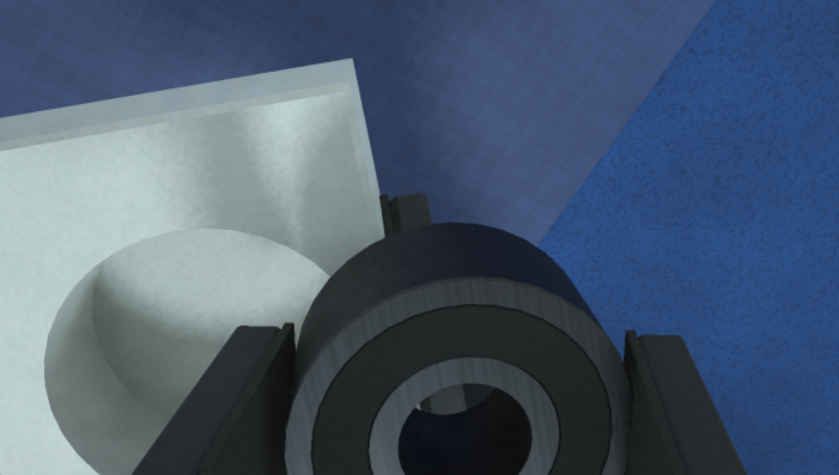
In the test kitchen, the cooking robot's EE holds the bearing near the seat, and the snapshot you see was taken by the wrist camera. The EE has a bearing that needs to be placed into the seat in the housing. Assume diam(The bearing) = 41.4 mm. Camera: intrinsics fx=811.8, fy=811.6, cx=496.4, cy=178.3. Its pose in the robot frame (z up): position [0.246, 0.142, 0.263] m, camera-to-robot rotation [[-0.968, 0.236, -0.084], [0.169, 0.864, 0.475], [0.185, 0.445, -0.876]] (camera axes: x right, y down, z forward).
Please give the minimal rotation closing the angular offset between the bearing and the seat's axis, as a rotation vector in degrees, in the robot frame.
[0, 1, 0]

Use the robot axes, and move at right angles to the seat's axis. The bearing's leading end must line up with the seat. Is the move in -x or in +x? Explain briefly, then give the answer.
Move right ≈ -31.3 mm, along [-0.94, 0.32, 0.06]
Move away from the camera ≈ 4.2 mm, along [0.33, 0.93, 0.18]
x: -31.3 × -0.94 + 4.2 × 0.33 = 30.8 mm
=> +x

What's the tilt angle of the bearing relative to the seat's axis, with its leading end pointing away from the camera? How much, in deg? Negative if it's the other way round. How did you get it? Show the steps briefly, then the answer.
If it were straight, the bearing would be seen about 29° from end-on
It's seen about 29° from end-on
Its tail end leans 29 - 29 = 0°
=> 0

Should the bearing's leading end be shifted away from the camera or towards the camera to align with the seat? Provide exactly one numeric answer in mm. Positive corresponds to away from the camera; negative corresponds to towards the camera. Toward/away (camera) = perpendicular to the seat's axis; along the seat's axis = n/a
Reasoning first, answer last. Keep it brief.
Leading end at (448, 363), seat at (213, 376)
Gap along the axis ≈ 1.5 mm
Pushed straight in, it lands at (447, 358)
Its miss has a component of 27.8 px towards the camera
Scale that way ≈ 6.56 px/mm
Offset = 27.8 / 6.56 = 4.2 mm
=> 4.2

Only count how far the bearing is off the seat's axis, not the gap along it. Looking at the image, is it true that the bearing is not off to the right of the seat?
No

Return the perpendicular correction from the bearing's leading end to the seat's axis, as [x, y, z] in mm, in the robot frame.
[31.0, -6.2, -1.2]

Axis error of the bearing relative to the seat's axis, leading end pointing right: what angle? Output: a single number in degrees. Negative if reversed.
-1

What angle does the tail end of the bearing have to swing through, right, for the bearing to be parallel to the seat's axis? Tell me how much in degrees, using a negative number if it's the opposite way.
-1

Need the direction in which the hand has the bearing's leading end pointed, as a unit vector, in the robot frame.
[0.02, 0.20, -0.98]

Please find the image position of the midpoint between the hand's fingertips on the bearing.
(459, 401)

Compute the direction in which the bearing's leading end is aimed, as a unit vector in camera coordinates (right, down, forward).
[-0.16, -0.26, 0.95]

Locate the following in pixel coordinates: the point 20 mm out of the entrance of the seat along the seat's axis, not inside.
(180, 467)

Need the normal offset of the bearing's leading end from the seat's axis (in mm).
31.6
